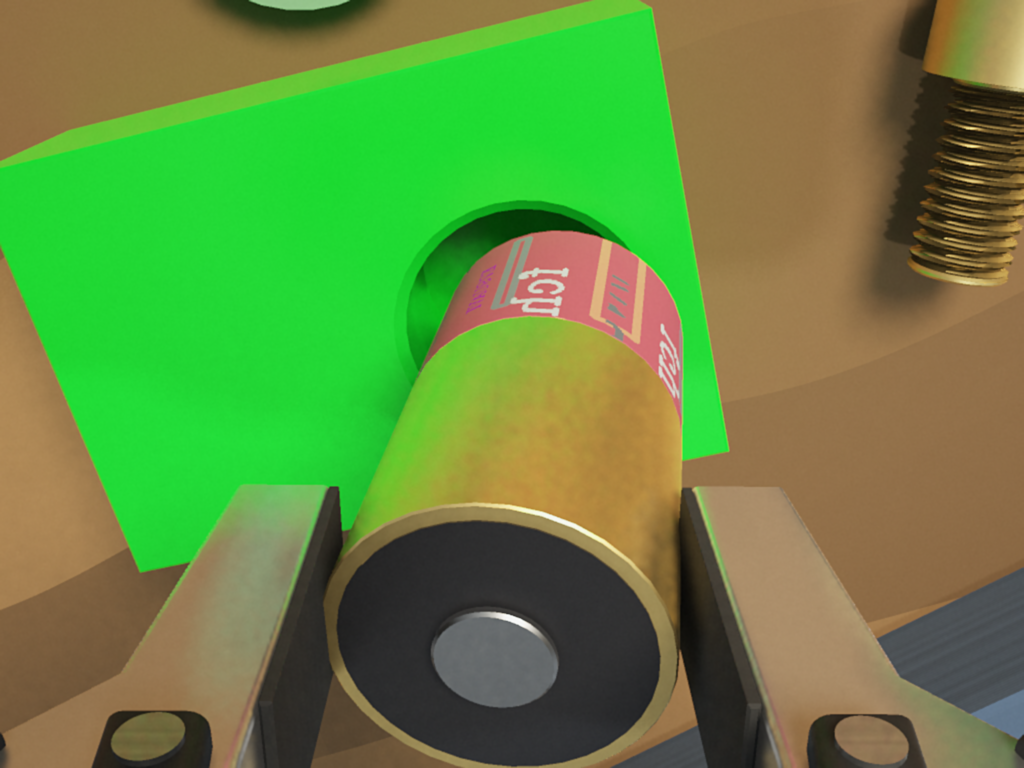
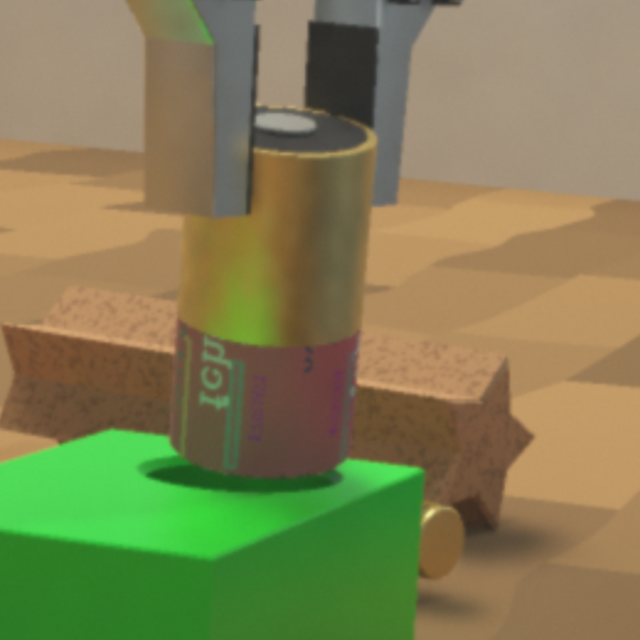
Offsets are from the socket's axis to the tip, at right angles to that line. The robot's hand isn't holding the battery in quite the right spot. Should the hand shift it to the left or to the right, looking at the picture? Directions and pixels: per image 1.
It should shift it to the left.

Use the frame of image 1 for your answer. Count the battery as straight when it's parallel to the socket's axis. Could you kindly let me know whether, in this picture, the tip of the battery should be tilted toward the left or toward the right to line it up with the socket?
The tip should be tilted toward the left.

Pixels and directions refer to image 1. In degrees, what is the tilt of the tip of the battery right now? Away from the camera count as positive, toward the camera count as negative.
-7°

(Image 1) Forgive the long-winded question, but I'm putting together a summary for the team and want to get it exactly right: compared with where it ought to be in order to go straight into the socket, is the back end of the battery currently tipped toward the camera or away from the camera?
Away
